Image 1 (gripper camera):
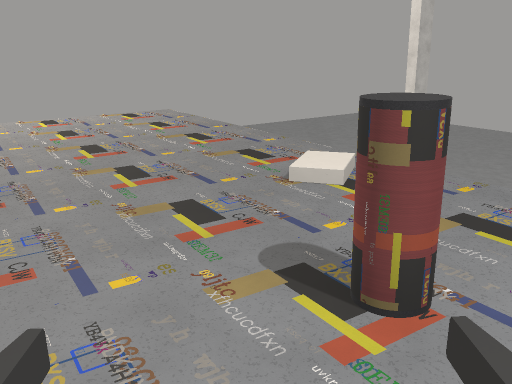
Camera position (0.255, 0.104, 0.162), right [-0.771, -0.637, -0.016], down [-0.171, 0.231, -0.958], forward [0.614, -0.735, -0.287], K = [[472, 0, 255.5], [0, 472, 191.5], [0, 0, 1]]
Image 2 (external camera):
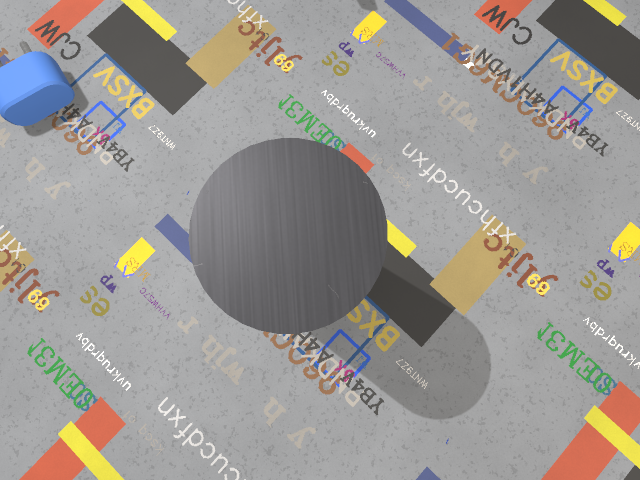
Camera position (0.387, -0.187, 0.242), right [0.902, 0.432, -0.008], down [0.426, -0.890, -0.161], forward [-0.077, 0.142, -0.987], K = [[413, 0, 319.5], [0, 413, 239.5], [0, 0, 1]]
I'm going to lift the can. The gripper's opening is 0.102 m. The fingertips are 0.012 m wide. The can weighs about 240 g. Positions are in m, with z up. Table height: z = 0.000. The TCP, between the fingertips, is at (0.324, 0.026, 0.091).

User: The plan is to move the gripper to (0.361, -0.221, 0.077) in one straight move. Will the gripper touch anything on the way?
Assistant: Yes.
